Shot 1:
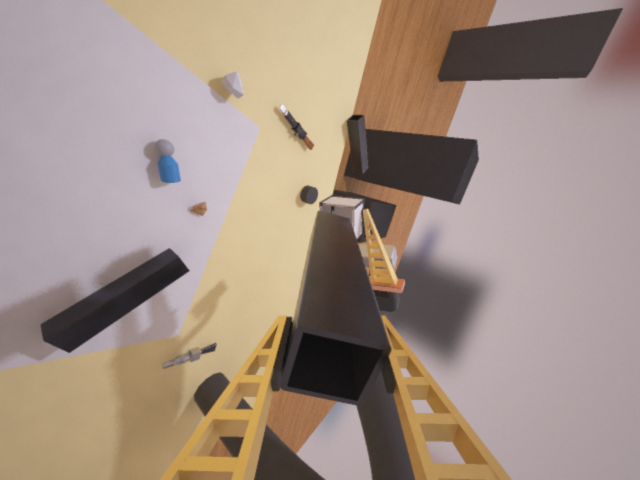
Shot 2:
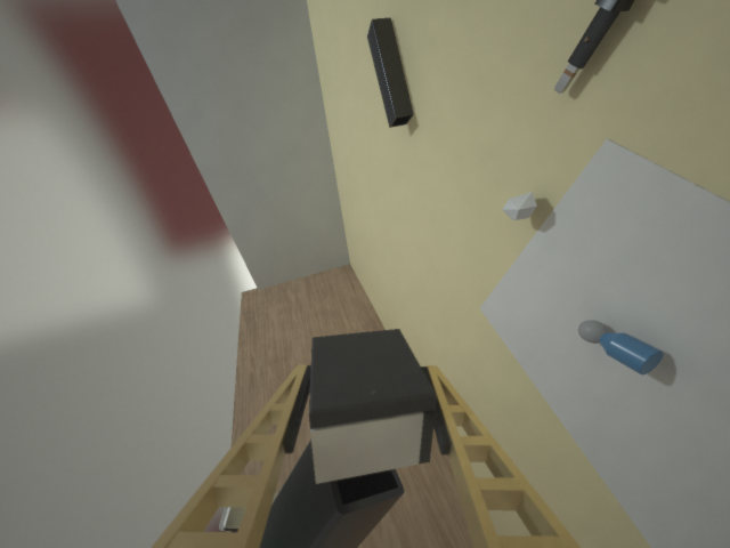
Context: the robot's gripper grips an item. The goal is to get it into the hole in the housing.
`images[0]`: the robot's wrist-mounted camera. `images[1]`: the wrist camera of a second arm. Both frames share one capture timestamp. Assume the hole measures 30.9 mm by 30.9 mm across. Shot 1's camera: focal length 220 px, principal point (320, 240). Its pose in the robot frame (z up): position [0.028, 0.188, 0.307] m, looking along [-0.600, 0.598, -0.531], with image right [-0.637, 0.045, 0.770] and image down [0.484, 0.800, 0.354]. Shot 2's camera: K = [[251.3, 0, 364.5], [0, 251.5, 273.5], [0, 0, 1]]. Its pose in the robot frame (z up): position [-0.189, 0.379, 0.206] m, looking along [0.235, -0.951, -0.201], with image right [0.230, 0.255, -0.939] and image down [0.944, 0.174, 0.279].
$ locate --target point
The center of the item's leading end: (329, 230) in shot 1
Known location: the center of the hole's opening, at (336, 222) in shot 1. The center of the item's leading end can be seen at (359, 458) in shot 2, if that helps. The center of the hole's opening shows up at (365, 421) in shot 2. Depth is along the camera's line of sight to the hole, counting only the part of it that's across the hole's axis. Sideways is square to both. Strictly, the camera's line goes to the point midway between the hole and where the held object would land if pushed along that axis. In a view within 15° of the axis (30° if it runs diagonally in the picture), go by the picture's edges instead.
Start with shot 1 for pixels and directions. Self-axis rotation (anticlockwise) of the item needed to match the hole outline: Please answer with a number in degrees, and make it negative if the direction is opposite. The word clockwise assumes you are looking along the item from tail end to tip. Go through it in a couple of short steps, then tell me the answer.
Across its tip, its midline runs from (313, 226) to (346, 234)
Matched to the hole, that would run from (312, 230) to (347, 230)
So it's rolled about 16° clockwise
So: +16
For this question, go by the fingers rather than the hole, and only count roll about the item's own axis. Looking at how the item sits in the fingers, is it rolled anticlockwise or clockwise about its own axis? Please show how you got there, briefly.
Across its tip, its midline runs from (313, 226) to (346, 234)
Square in the fingers, that would run from (312, 230) to (347, 230)
So it's rolled about 16° clockwise
So: clockwise
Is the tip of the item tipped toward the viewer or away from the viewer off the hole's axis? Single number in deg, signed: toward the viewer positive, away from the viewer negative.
-23
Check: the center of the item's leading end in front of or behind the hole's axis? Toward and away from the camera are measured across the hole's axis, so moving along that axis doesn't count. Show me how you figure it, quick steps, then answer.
Shot 1: tip at (329, 230), hole at (336, 222)
Shot 2: tip at (359, 458), hole at (365, 421)
Let g be the gap along the axis, d the offset away from shot 1's camera, and s the offset downward in shot 1
s ≈ 1.7 mm
In shot 1 it looks 8.9 mm out along the axis: 0.55 g + 0.84 d - 0.01 s = 8.9
In shot 2 it looks -2.2 mm across the axis (right is positive): 0.82 d - 0.57 s = -2.2
Solving: g = 18.5 mm, d = -1.5 mm
So: in front
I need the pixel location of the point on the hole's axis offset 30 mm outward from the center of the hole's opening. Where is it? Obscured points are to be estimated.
(321, 235)
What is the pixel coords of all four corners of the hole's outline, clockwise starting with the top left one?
(321, 205), (352, 208), (351, 239), (322, 234)
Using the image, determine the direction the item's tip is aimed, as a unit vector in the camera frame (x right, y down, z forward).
[0.03, -0.38, 0.92]
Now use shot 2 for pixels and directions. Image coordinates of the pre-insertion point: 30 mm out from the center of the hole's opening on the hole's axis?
(365, 476)
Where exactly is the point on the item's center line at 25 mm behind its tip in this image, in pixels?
(333, 495)
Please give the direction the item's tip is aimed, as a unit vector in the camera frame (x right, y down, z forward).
[0.45, -0.84, -0.30]
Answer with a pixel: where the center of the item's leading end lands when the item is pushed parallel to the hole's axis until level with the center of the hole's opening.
(359, 423)
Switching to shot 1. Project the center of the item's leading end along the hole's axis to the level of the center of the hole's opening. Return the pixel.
(338, 222)
